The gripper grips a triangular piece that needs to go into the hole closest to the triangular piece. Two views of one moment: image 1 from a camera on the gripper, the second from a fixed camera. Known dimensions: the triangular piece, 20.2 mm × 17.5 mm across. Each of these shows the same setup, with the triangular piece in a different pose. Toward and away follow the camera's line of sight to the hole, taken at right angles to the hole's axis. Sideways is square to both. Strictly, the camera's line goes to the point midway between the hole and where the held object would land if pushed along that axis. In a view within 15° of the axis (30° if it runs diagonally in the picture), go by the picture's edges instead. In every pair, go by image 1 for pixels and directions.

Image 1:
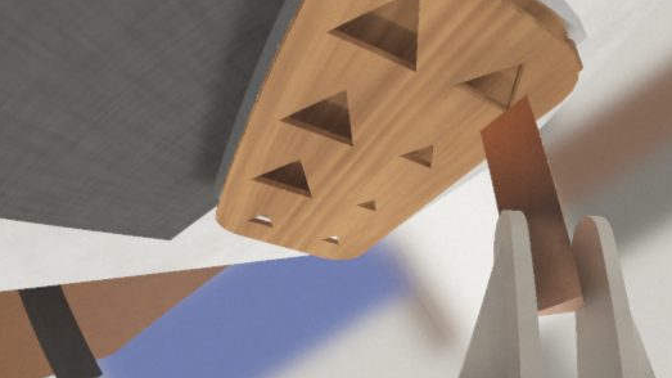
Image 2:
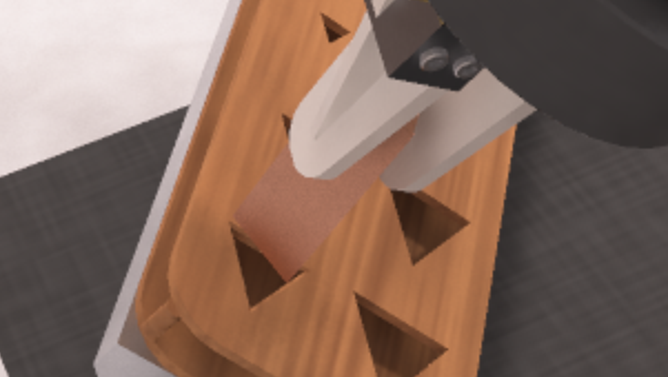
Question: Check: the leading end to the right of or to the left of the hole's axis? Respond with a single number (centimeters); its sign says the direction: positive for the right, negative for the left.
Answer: 0.5
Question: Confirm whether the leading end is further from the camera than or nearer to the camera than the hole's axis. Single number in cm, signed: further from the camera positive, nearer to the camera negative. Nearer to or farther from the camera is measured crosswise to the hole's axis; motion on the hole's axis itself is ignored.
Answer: 0.2
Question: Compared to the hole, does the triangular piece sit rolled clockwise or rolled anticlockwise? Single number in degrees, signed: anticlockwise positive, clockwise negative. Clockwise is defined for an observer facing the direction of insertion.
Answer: 27
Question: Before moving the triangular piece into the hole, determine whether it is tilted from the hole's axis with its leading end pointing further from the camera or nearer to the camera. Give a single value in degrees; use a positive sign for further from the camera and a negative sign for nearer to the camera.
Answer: -5
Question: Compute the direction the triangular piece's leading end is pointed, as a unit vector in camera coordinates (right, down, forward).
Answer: [-0.10, -0.91, 0.39]

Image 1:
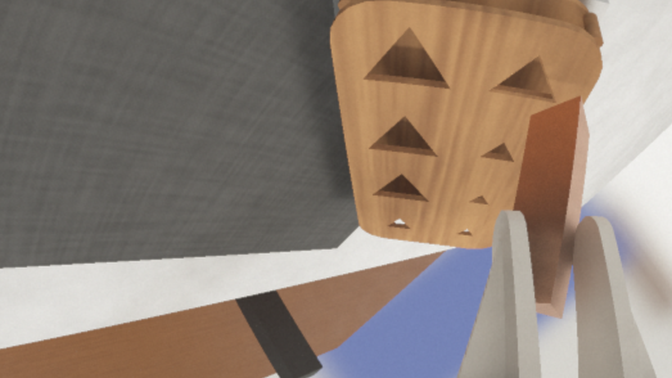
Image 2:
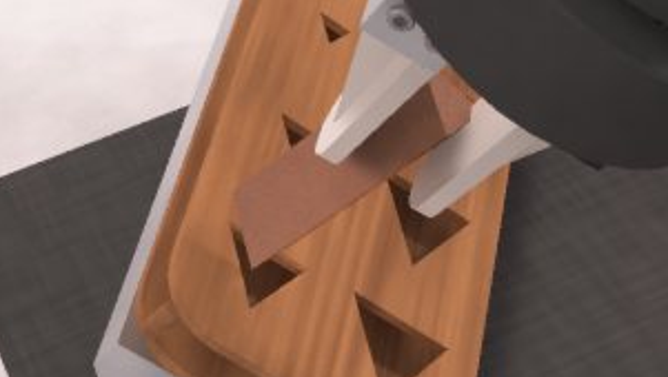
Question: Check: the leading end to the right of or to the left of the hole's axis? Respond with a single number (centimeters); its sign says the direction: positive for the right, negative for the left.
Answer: 1.2
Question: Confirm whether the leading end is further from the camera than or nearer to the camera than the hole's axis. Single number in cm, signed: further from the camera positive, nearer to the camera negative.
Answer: -0.3
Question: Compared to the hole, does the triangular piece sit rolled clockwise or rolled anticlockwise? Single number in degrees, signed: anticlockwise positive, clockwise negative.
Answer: -1
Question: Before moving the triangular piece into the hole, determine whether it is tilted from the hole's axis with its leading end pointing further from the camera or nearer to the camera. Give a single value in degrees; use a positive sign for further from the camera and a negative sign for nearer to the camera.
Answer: -3
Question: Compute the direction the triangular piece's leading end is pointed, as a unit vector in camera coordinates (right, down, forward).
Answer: [0.27, -0.93, 0.25]

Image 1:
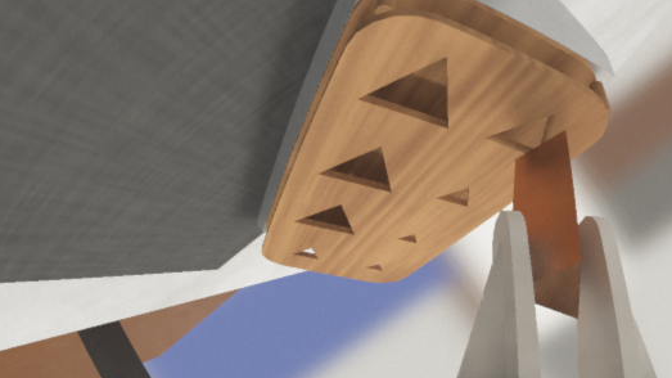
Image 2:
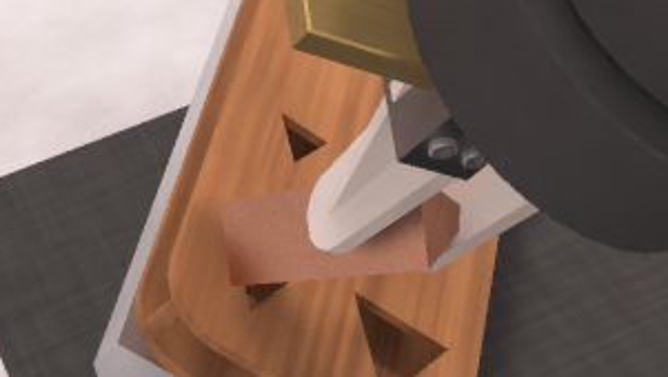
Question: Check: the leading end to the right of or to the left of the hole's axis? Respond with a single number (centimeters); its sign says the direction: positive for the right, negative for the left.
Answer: 0.6
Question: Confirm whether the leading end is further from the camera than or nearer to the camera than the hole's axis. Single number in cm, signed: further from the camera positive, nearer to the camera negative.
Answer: 0.6
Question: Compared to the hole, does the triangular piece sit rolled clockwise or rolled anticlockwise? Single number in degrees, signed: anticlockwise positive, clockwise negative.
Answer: 13
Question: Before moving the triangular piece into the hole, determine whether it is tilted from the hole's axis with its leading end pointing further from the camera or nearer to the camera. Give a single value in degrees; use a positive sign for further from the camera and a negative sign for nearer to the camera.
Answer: 24
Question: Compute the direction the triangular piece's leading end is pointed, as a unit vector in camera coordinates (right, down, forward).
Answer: [0.23, -0.67, 0.71]

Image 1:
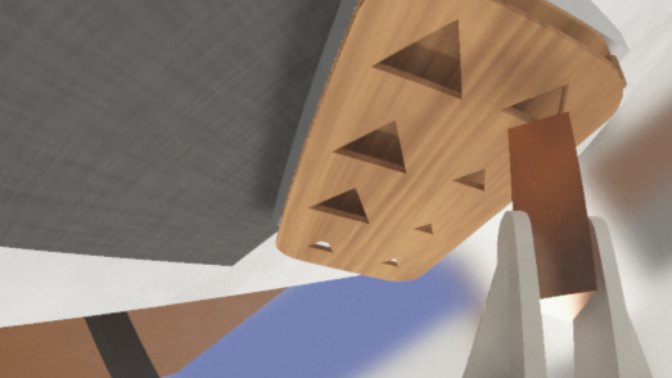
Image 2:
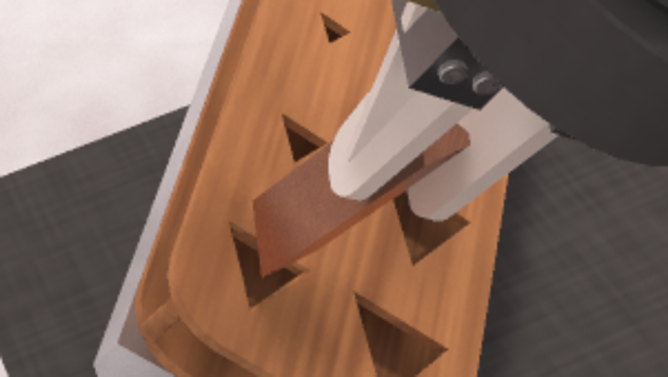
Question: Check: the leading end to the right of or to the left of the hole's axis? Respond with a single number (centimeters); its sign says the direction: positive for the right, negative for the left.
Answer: -0.1
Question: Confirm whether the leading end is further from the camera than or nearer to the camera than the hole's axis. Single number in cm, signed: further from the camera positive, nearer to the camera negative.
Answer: 0.3
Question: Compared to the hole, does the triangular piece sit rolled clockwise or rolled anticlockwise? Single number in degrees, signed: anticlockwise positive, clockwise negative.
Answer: -5
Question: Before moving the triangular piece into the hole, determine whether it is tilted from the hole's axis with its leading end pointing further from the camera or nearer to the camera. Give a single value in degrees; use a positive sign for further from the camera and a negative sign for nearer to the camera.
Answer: 4
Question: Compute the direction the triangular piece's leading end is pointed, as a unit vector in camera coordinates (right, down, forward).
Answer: [0.10, -0.85, 0.51]
